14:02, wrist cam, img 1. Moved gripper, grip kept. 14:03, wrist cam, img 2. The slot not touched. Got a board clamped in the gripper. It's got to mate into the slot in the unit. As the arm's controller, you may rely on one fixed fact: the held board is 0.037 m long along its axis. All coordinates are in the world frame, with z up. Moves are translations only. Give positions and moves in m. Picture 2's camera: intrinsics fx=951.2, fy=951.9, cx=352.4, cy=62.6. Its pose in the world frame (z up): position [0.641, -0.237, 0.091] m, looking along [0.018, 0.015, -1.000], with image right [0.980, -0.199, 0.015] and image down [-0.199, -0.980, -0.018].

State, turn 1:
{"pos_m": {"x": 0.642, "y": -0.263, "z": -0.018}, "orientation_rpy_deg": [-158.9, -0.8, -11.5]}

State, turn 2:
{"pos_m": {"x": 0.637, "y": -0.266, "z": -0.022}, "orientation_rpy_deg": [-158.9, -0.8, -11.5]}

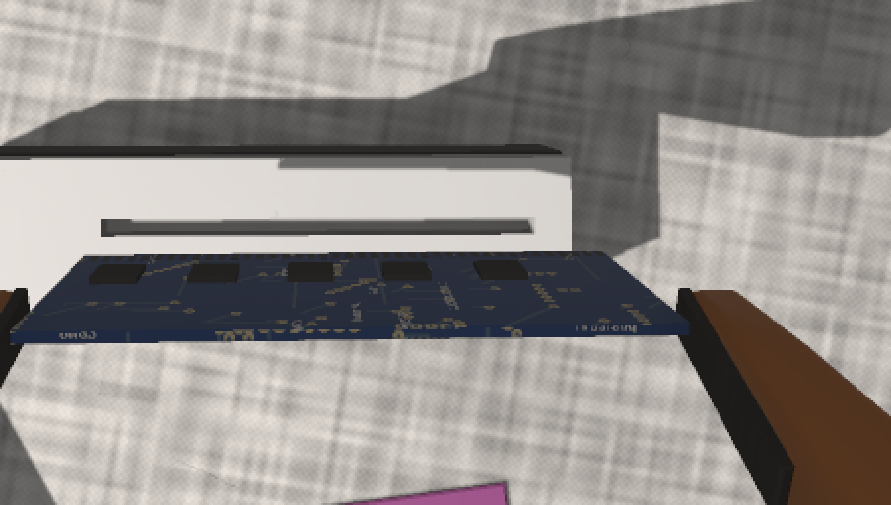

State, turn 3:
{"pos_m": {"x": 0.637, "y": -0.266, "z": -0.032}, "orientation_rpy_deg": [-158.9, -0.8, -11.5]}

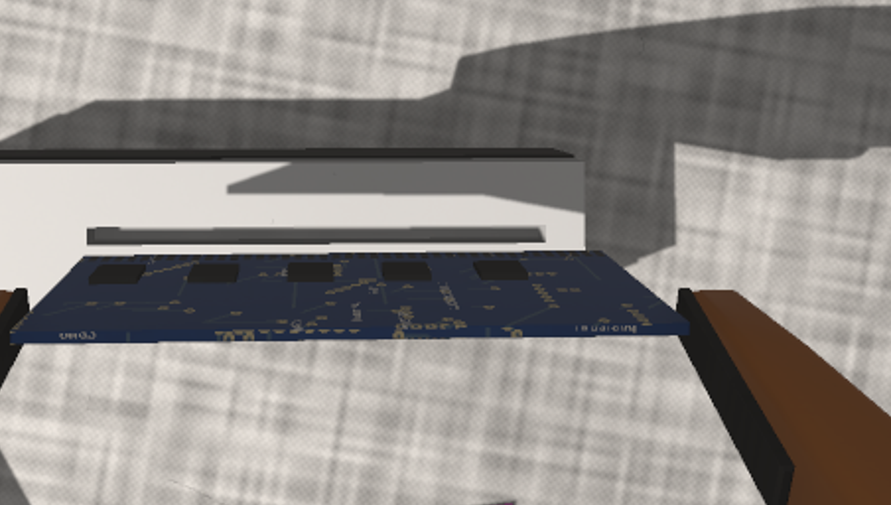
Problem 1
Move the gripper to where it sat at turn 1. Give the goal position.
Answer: {"x": 0.642, "y": -0.263, "z": -0.018}
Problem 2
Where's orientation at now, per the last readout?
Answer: [-158.9, -0.8, -11.5]
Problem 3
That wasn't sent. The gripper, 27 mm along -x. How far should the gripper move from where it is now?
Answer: {"x": -0.027, "y": 0.000, "z": 0.000}
